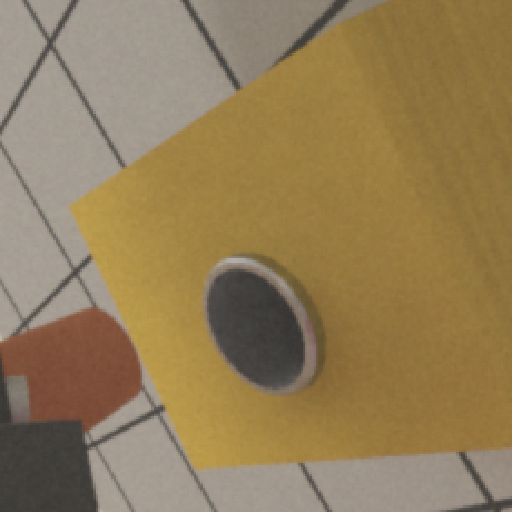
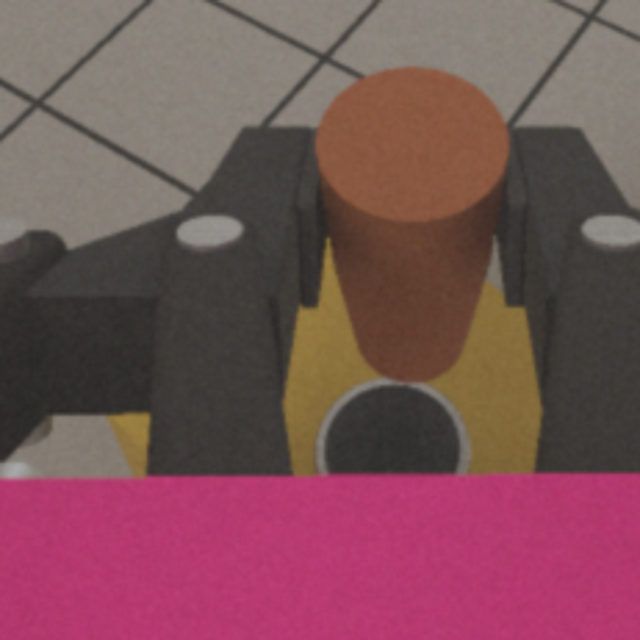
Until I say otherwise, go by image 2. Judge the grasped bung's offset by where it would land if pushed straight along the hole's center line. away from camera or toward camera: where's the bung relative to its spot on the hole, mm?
away from camera, 5 mm

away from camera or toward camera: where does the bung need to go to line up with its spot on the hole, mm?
toward camera, 5 mm

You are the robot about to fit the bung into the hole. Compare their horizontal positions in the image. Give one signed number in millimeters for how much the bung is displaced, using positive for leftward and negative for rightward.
-2 mm

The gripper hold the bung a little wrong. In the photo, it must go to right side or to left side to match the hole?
Left side
